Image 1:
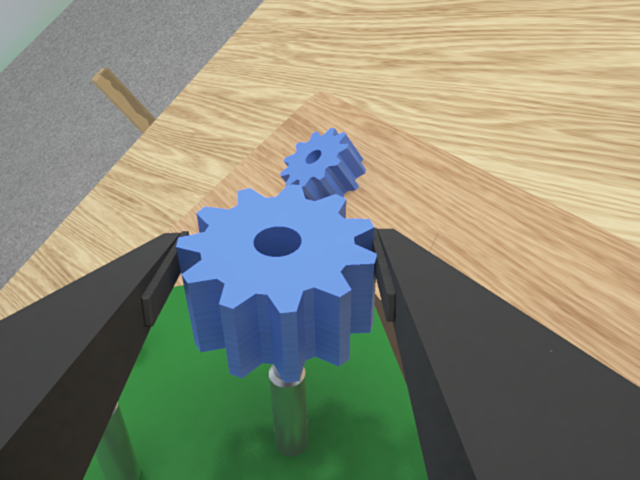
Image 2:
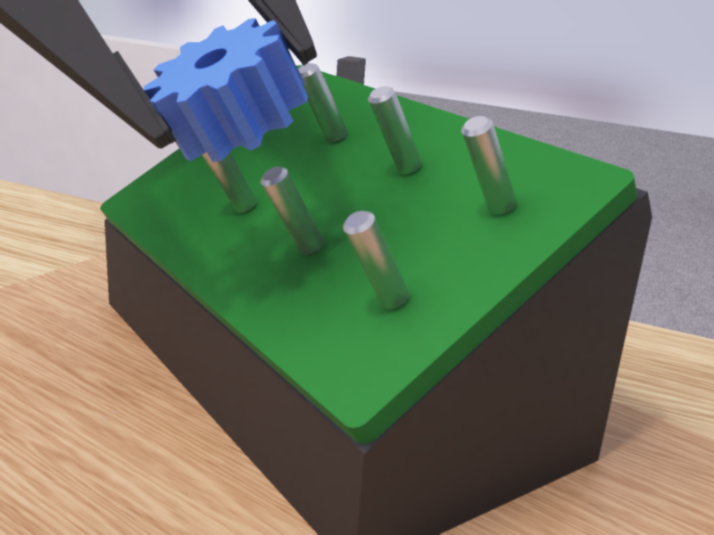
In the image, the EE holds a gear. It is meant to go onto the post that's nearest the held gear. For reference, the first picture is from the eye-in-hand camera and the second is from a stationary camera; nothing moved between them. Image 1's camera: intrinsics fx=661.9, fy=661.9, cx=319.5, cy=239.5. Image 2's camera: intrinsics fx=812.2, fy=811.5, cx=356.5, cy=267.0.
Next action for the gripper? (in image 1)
It's lined up and straight, so guide it straight on.

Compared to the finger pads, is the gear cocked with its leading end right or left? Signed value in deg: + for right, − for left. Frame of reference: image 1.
-0.1

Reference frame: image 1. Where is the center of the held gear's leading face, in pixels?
(282, 309)

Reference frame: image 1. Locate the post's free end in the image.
(286, 369)

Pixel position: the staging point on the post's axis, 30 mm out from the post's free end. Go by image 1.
(280, 281)

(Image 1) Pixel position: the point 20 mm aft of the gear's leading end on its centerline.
(277, 242)

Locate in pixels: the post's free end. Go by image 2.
(272, 173)

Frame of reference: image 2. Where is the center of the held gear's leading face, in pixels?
(242, 117)

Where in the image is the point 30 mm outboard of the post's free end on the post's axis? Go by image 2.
(229, 93)

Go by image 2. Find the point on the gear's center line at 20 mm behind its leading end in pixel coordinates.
(211, 59)

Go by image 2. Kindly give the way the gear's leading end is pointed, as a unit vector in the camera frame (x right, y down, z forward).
[0.36, 0.70, 0.61]

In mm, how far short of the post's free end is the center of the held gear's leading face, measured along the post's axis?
21 mm

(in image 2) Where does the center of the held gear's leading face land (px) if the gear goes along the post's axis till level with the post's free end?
(272, 173)

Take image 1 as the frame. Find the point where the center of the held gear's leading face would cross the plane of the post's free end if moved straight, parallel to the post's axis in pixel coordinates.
(286, 370)
